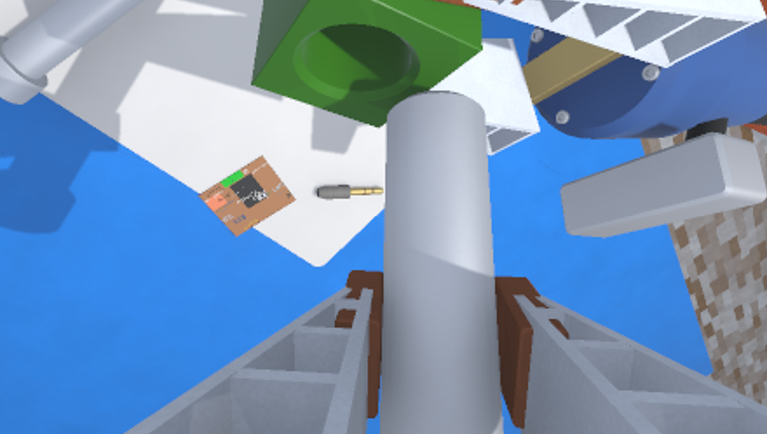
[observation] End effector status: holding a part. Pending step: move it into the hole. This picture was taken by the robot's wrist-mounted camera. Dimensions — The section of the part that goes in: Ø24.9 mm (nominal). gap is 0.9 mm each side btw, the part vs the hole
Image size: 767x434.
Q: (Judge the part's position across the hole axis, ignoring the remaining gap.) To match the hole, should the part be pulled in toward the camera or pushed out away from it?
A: Pulled in

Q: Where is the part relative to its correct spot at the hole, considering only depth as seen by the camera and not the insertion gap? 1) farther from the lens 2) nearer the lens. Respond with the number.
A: 1

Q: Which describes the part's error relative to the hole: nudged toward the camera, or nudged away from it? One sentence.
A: It's nudged away from the camera.

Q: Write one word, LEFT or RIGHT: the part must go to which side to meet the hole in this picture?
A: LEFT

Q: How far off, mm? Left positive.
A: -20.0 mm

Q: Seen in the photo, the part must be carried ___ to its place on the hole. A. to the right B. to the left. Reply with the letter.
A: B
